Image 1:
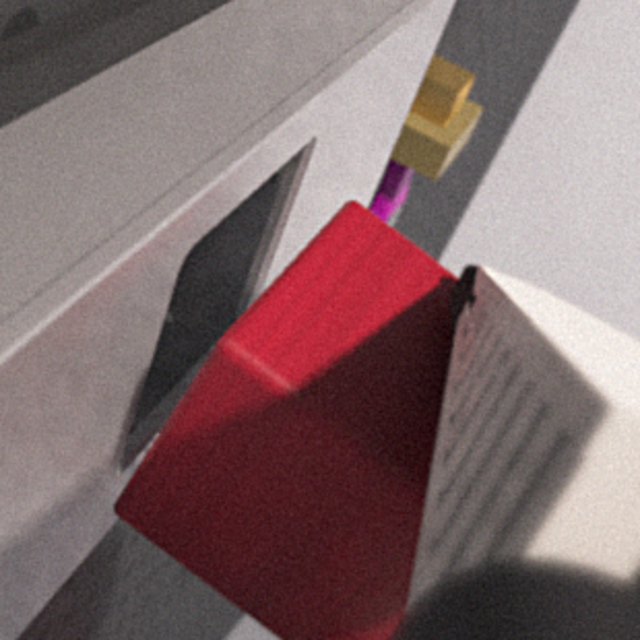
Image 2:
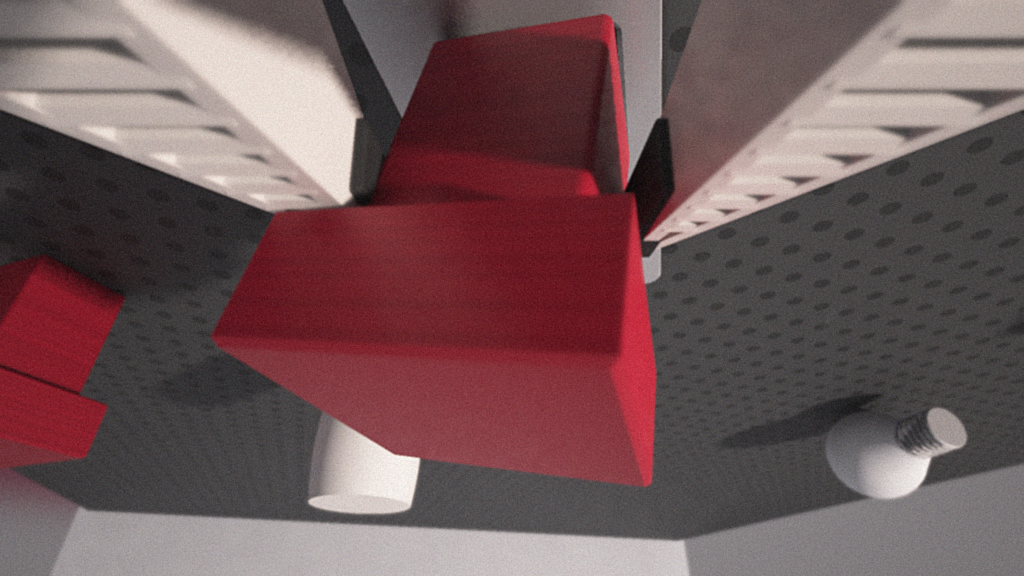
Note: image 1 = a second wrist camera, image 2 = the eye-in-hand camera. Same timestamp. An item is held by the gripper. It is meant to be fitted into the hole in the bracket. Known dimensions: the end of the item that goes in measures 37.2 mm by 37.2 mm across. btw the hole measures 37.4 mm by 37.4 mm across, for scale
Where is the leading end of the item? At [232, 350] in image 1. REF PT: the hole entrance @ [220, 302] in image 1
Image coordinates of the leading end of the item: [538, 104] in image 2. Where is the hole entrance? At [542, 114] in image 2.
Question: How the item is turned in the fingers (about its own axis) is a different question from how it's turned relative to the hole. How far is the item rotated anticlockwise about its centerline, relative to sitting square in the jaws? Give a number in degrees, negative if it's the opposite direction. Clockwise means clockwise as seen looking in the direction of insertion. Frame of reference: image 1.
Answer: +16

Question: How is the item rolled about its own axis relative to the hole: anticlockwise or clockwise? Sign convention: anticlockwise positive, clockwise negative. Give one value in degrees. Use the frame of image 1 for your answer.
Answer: +3

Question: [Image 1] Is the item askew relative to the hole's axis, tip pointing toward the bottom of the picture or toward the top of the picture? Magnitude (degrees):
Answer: Up, 8 degrees

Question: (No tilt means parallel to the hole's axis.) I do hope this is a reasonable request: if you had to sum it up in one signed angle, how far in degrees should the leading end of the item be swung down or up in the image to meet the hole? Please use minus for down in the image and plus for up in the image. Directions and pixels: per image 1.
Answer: -8°

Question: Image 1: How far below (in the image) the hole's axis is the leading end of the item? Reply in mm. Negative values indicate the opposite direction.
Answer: +5

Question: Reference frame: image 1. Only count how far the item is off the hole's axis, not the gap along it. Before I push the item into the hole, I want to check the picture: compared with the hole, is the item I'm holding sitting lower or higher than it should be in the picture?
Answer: lower

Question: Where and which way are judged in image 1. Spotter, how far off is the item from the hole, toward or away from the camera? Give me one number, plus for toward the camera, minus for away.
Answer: +6 mm

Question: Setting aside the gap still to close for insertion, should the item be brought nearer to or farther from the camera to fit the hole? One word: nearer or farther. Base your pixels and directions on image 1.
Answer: farther

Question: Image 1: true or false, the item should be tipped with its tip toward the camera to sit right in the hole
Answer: false
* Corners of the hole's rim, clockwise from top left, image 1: [186, 256], [316, 139], [244, 334], [119, 474]
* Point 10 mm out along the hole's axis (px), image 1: [284, 337]
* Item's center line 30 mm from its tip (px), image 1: [416, 491]
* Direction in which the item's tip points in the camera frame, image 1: [-0.80, -0.60, 0.00]
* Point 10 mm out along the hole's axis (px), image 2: [544, 143]
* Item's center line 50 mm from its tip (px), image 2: [494, 295]
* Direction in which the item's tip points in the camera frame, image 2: [0.18, -0.84, 0.50]
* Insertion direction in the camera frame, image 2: [0.00, -0.84, 0.54]
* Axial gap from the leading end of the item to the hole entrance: 6 mm
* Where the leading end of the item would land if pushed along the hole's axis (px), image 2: [537, 88]
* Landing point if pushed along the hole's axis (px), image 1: [193, 329]

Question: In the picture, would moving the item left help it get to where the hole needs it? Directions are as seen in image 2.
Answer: No

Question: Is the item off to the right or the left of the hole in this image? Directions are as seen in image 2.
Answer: The left
